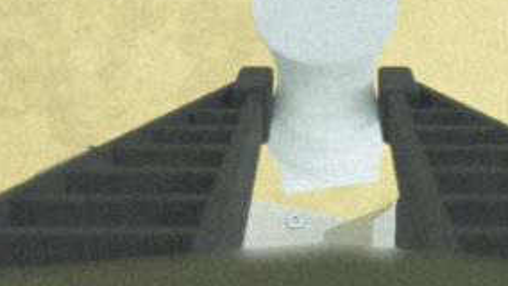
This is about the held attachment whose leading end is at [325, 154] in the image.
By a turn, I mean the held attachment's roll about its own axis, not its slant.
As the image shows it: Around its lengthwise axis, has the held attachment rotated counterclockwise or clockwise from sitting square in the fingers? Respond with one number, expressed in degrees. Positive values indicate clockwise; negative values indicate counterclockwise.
-8.2
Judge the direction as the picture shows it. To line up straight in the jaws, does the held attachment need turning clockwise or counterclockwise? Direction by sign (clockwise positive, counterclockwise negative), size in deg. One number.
8.2
